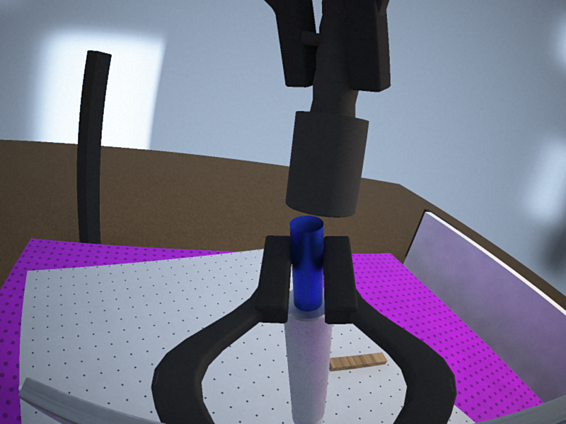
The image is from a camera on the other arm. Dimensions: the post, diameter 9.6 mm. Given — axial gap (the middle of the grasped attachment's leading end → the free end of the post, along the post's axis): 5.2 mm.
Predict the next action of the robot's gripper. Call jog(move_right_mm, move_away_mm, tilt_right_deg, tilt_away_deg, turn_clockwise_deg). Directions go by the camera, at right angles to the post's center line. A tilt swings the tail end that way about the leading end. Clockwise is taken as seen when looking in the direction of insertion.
jog(-3.8, 0.2, -9, -13, 0)

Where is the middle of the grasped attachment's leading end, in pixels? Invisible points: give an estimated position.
[320, 207]

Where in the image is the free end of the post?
[306, 223]

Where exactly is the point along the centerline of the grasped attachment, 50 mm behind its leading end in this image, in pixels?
[342, 24]

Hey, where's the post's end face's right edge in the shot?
[323, 223]

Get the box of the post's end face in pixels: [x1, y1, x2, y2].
[289, 215, 323, 232]

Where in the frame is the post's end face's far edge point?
[306, 215]

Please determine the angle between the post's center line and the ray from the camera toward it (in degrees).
60 degrees

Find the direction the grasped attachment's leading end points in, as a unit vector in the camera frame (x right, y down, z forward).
[-0.11, 0.96, 0.27]

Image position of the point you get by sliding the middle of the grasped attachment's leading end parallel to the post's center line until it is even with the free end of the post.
[320, 223]

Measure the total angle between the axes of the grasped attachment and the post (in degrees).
16 degrees
